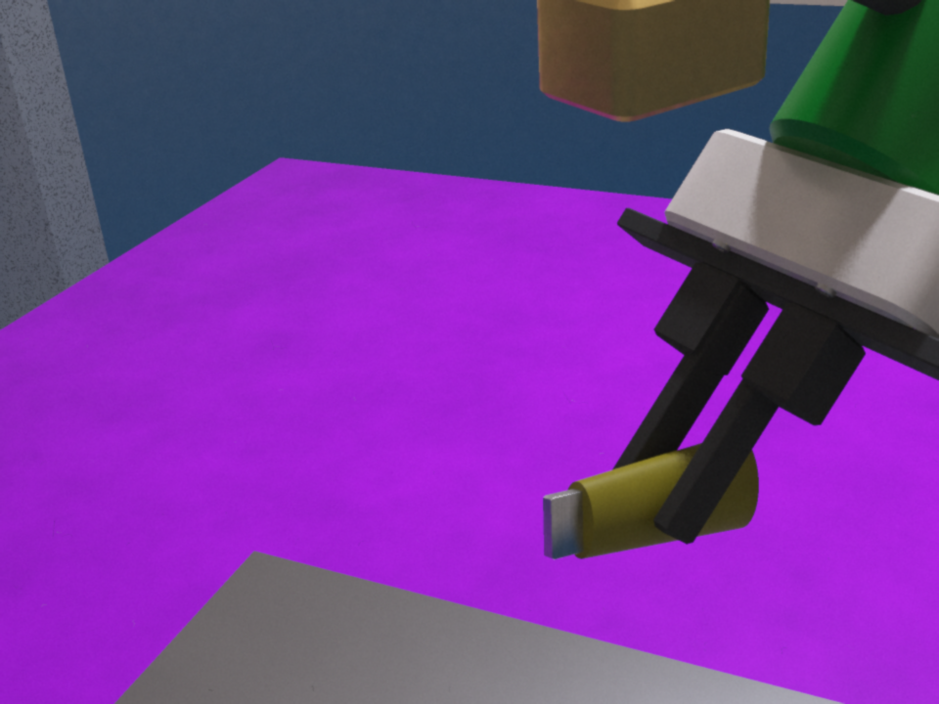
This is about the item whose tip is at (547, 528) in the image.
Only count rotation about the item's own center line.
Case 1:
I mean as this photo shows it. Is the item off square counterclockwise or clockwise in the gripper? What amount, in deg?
16° counterclockwise
